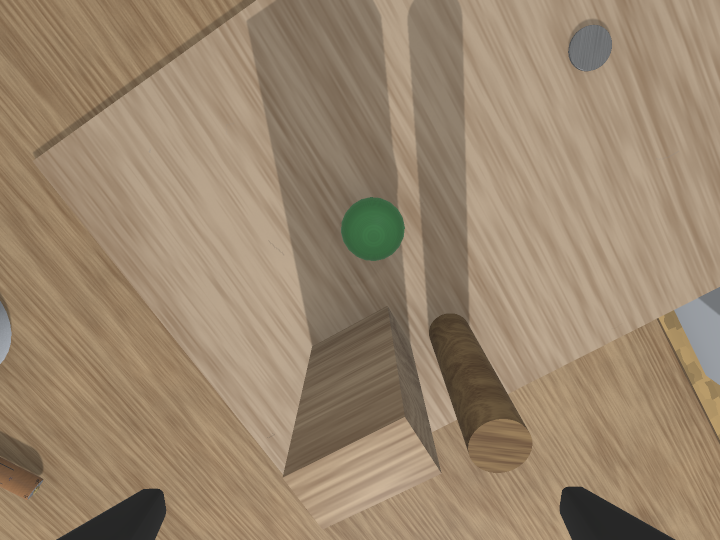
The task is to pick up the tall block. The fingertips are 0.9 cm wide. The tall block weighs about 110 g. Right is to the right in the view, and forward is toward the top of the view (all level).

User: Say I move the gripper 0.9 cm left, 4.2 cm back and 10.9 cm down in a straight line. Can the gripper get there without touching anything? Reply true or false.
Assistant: false
